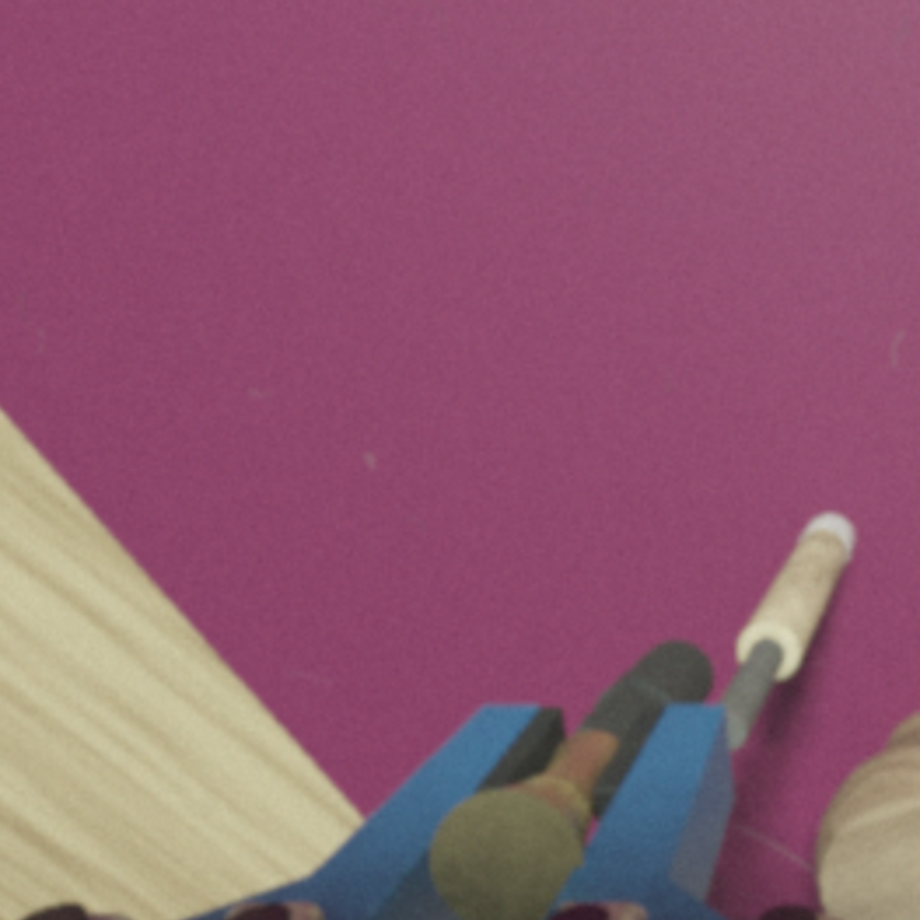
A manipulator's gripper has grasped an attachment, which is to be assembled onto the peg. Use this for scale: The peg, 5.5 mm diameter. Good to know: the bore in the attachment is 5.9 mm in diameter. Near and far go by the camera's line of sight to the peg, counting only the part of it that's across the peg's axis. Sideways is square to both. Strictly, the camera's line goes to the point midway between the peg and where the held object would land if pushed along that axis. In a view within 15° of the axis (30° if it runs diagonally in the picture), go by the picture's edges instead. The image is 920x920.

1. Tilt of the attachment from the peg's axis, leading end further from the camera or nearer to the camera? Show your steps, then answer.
Leading end at [677, 675]
50 mm back along its center line: [555, 809]
If it were straight, that would be at [533, 879]
The difference has a component of 68.5 px nearer to the camera
At about 9.56 px/mm, that's 68.5 / 9.56 = 7.2 mm
Its rear end leans asin(7.2 / 50) = 8° that way, so its leading end points further from the camera
Answer: further
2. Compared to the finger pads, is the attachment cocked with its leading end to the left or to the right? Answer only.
left
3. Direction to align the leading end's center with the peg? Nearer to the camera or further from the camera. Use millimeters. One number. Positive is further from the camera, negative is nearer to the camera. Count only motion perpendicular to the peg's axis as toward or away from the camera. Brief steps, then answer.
Leading end at [677, 675], peg at [725, 731]
Gap along the axis ≈ 0.8 mm
Pushed straight on, it lands at [678, 673]
Its miss has a component of 27.6 px nearer to the camera
Scale that way ≈ 6.91 px/mm
Offset = 27.6 / 6.91 = 4.0 mm
Answer: +4.0
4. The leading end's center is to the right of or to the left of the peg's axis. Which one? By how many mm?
left, 9.2 mm
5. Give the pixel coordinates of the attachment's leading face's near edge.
[696, 644]
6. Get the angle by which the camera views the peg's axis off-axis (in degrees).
28°
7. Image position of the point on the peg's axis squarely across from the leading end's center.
[724, 734]
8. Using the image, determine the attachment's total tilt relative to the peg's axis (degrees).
8°
